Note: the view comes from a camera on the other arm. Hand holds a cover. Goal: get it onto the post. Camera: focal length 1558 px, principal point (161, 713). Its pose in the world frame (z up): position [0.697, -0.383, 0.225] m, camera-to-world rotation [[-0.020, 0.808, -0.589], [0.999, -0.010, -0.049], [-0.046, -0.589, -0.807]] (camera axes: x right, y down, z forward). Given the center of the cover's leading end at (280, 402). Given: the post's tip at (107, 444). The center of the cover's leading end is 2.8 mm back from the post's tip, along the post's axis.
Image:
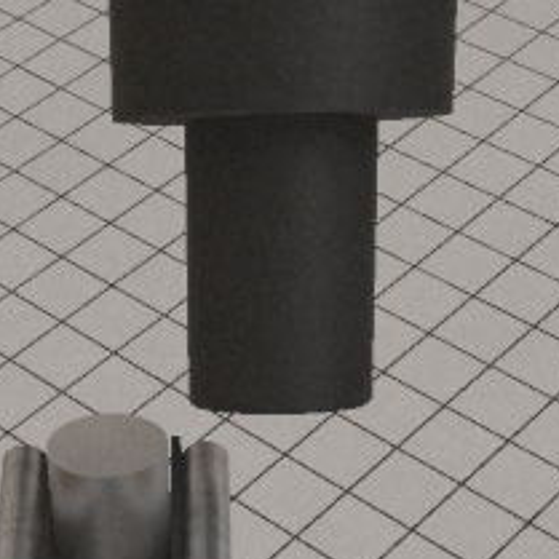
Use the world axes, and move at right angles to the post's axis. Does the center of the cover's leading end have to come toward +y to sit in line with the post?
no

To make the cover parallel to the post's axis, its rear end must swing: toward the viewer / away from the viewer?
toward

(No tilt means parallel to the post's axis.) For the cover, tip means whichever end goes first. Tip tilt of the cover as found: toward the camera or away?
As found, the tip is tilted 22° toward the camera.

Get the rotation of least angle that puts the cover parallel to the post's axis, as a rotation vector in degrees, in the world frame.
[0, 22, 0]

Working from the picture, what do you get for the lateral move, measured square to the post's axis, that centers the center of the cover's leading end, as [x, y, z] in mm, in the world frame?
[1.1, -13.9, 0.3]

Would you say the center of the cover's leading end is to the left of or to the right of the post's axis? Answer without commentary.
right

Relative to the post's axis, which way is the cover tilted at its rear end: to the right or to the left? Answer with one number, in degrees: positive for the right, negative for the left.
1

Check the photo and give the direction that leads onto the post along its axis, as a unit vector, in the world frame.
[0.23, 0.00, -0.97]
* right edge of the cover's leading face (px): (371, 401)
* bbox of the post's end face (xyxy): [46, 413, 167, 477]
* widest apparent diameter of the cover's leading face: 183 px
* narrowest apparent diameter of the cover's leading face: 23 px
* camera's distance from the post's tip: 12.7 cm
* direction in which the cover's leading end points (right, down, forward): [0.02, 0.95, 0.32]
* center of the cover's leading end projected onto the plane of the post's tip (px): (279, 433)
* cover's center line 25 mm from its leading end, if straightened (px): (283, 80)
